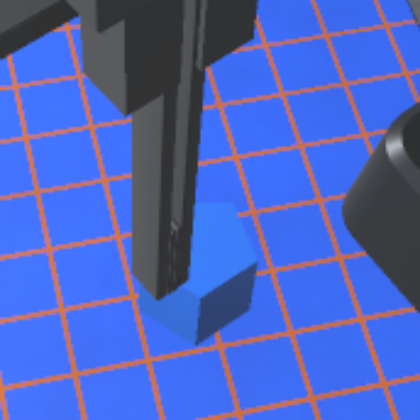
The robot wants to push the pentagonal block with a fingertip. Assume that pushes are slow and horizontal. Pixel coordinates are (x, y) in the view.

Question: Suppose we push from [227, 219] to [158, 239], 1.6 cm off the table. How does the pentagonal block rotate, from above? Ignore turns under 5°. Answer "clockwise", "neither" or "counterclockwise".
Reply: counterclockwise
